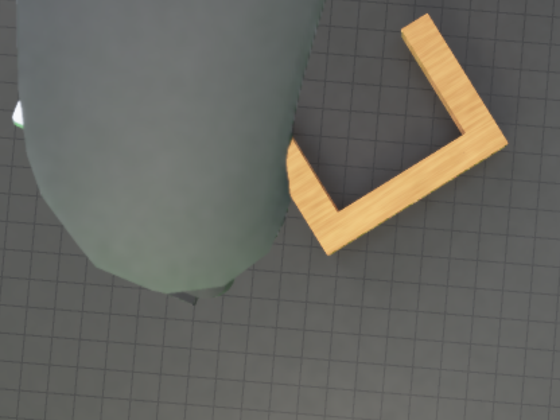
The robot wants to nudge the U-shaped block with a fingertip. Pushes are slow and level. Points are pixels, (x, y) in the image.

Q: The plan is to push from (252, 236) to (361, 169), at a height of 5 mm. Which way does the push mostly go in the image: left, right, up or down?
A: right

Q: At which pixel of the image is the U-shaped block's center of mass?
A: (388, 152)

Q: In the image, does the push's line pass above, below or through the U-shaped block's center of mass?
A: Through it

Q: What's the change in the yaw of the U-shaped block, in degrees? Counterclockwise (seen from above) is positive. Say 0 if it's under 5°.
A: 0
